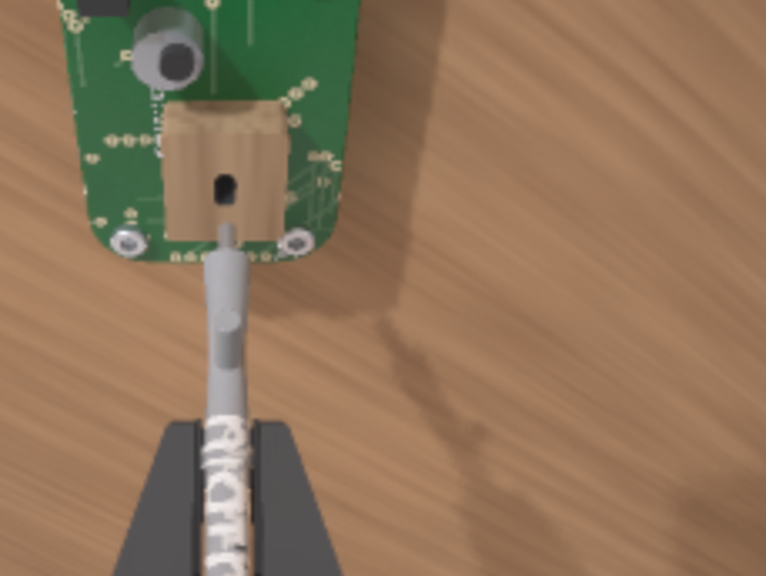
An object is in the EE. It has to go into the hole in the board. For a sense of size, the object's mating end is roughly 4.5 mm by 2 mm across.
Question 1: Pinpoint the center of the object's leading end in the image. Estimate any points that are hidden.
(227, 233)
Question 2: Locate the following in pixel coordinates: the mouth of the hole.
(225, 190)
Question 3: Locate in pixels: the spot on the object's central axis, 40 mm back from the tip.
(227, 549)
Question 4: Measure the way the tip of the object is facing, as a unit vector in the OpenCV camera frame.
[0.00, -0.83, 0.55]
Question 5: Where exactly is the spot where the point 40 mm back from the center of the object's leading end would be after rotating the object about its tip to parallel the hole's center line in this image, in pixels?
(229, 528)
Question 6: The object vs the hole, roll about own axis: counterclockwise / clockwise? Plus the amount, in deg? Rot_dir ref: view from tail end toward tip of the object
Unclear from this view: somewhere between 18 degrees clockwise and 11 degrees counterclockwise. A closer look or another angle would help.
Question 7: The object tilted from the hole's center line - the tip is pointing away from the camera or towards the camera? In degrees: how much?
Towards, 8 degrees
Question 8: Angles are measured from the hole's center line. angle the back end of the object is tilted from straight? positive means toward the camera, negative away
-8°
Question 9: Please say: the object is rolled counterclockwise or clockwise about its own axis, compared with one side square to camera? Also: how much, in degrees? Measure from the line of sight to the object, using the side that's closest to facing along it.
Can't tell exactly from this view: probably between 24 degrees clockwise and 5 degrees counterclockwise. A closer look or another angle would help.
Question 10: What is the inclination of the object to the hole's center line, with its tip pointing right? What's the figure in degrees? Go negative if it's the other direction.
0
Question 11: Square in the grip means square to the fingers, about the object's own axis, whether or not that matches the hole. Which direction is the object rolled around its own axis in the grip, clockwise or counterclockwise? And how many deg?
Unclear from this view: somewhere between 18 degrees clockwise and 11 degrees counterclockwise. A closer look or another angle would help.
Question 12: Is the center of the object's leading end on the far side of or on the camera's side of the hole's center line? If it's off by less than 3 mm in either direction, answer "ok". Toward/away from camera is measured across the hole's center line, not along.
Far side
